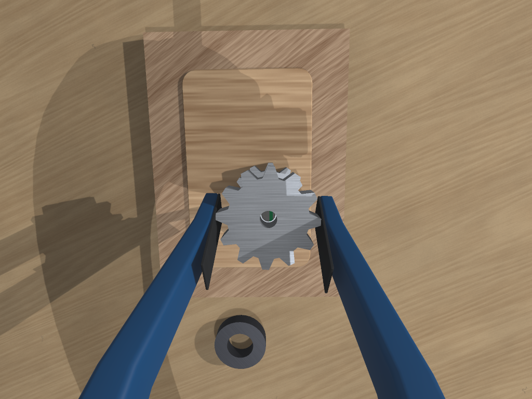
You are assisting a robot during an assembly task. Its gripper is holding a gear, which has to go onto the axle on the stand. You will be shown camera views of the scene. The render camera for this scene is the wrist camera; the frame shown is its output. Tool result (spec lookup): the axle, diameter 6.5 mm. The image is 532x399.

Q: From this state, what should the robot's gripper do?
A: It's lined up and straight, so slide it straight on.
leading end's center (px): (268, 214)
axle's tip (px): (268, 215)
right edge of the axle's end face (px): (273, 215)
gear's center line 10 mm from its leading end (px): (268, 219)
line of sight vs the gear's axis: 12 degrees
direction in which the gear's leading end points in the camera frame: [0.01, -0.15, 0.99]
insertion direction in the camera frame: [0.01, -0.16, 0.99]
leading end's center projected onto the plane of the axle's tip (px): (268, 214)
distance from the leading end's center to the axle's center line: 0.3 mm
